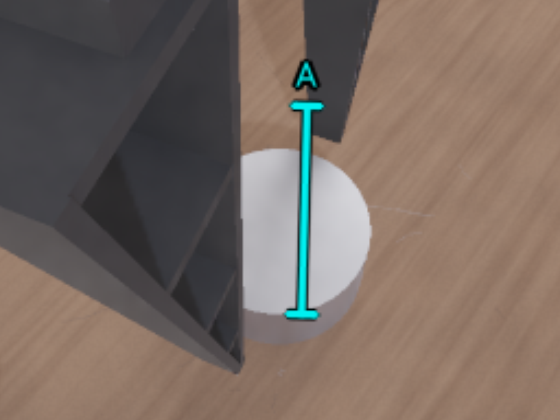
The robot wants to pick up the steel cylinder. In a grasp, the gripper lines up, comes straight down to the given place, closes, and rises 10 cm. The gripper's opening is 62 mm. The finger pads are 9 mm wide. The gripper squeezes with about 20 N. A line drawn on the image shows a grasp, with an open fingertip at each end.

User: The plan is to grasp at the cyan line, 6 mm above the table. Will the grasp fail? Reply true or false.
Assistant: true
